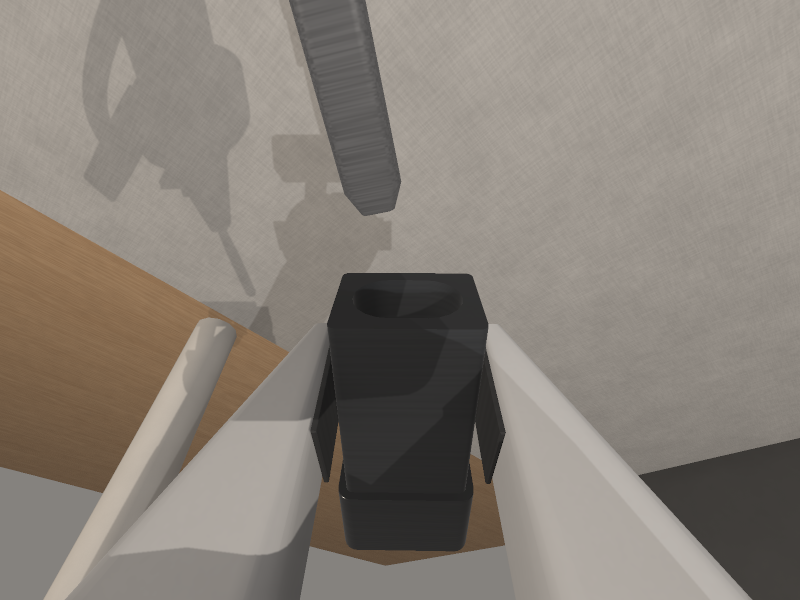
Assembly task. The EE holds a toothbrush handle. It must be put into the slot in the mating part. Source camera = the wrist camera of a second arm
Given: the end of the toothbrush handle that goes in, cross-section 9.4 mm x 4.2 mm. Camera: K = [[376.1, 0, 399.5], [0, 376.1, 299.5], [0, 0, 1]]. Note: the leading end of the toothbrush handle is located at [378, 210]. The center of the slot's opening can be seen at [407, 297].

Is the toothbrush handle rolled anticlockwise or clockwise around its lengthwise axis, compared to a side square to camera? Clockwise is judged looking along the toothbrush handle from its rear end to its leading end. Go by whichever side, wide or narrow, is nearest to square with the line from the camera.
clockwise
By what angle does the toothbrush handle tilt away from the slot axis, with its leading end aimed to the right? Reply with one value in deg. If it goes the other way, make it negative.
11
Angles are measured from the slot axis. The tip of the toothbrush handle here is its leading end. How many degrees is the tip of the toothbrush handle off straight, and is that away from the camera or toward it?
3°, away from the camera
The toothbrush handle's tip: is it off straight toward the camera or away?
Away, by 3°.
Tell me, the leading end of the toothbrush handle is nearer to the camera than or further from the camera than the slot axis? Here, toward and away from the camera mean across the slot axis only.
further
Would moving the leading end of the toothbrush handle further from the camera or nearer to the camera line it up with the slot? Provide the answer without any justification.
nearer
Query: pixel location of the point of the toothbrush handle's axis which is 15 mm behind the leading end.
[354, 112]
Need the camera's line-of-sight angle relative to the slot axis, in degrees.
60
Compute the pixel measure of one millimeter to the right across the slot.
6.6
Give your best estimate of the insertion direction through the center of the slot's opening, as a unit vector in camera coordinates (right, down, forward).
[0.00, 0.86, 0.51]
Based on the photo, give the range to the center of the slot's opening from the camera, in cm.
5.7 cm
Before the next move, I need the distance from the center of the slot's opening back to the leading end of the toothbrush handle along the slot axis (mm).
10
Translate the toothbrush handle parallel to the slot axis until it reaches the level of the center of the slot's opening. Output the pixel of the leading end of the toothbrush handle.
[379, 263]
